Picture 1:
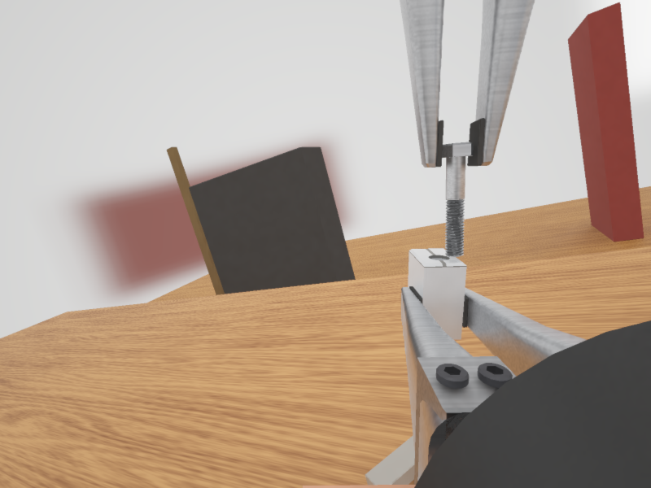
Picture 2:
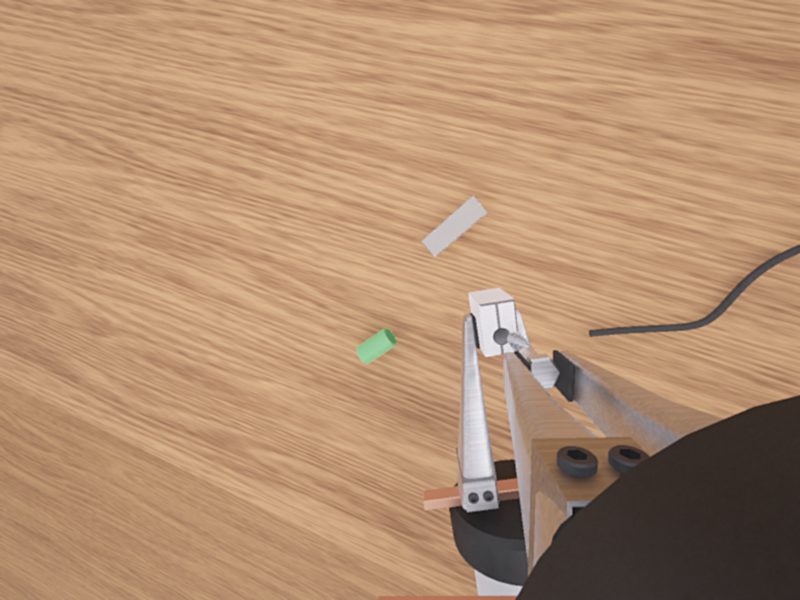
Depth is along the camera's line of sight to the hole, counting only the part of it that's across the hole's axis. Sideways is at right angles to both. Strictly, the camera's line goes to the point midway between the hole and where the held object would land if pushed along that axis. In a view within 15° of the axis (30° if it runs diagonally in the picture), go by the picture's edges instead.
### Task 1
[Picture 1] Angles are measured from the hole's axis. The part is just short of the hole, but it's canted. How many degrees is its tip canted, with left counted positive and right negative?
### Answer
-3°

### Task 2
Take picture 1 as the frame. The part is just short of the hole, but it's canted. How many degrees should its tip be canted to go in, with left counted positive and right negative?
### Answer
+3°

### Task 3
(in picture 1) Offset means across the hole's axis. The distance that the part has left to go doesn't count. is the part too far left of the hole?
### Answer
no
